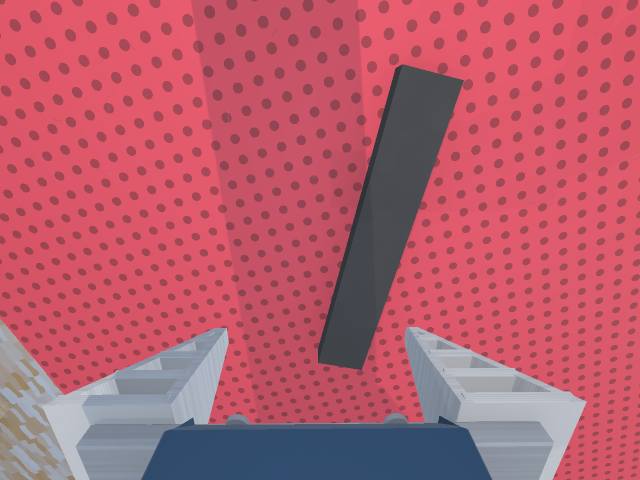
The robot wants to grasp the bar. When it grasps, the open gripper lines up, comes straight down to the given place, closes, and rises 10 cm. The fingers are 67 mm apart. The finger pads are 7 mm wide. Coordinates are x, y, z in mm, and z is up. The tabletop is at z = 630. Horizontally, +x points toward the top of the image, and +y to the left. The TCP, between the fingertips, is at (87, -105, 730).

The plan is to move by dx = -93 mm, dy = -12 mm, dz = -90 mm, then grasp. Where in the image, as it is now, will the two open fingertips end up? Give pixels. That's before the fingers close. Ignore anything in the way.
(288, 357) and (377, 356)

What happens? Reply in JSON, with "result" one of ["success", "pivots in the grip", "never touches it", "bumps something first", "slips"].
{"result": "success"}

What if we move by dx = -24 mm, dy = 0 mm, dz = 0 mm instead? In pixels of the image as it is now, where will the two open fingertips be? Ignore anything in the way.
(234, 383) and (399, 382)

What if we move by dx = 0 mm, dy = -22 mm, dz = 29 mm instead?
(276, 399) and (504, 397)
